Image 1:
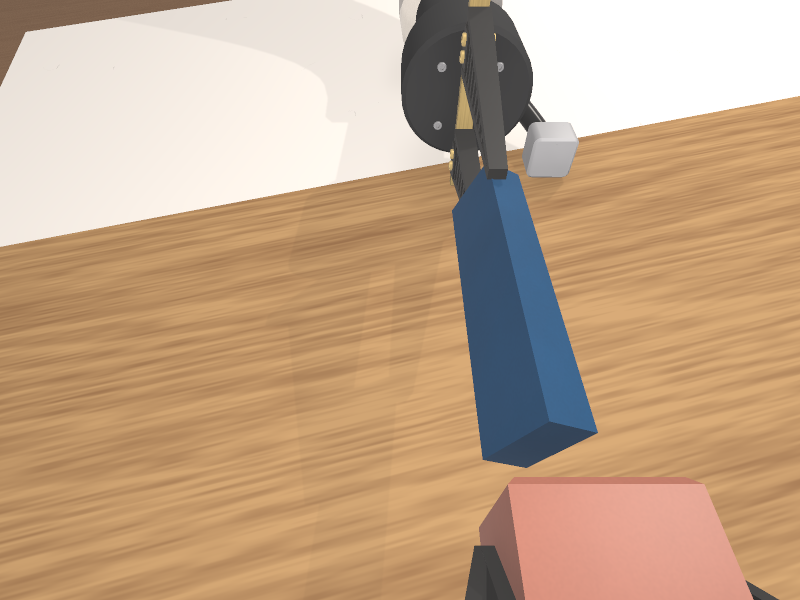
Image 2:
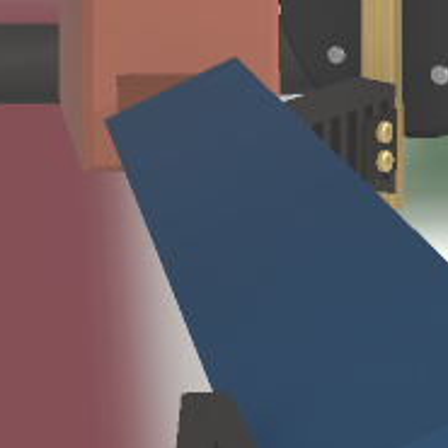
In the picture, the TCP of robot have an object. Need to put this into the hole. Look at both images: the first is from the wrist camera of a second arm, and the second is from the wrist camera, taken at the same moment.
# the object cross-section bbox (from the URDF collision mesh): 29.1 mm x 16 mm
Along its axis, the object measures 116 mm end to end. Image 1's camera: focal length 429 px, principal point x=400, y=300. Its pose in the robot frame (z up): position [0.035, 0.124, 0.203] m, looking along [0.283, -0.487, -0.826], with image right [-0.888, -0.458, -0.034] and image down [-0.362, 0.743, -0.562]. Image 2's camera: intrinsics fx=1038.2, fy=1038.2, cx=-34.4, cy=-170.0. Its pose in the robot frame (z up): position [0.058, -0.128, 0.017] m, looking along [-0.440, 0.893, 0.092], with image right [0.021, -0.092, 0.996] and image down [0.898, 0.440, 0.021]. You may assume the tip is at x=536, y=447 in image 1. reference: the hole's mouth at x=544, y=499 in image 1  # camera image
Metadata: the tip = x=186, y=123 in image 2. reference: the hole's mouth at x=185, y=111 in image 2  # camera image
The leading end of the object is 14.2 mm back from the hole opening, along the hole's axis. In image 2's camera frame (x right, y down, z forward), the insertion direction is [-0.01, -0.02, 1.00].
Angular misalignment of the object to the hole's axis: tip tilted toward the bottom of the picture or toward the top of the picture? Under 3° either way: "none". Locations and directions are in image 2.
none

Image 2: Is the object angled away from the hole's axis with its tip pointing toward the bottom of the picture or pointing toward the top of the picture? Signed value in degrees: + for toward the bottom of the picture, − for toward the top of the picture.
0

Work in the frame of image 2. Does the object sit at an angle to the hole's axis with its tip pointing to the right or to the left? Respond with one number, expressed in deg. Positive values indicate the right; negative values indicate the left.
1

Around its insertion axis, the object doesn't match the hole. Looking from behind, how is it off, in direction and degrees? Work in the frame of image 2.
Counter-clockwise by 26°

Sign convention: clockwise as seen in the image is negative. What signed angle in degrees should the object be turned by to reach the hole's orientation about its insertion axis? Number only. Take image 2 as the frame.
-26

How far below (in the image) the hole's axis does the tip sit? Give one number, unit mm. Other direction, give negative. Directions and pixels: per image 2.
-2

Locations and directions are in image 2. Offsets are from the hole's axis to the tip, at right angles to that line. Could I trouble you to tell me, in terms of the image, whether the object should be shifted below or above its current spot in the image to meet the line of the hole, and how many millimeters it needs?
Below, 2 mm

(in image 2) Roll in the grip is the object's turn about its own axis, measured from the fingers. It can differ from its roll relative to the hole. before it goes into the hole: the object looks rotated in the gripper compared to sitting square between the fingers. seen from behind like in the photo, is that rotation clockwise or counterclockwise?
counterclockwise

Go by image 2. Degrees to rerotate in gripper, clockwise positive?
+26°

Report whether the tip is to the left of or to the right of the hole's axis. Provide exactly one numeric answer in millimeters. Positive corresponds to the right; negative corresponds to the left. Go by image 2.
-3
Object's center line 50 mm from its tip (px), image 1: x=507, y=306
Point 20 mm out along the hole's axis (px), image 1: x=528, y=422
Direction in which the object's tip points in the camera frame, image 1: [0.00, 0.76, -0.65]
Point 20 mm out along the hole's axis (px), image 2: x=208, y=141
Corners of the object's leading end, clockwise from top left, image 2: x=103, y=119, x=235, y=56, x=270, y=127, x=138, y=191
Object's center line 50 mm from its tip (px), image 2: x=252, y=223
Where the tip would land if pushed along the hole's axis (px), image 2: x=172, y=103
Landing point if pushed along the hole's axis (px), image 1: x=547, y=502

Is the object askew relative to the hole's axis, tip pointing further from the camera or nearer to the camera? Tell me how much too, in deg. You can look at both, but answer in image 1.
Nearer, 1°
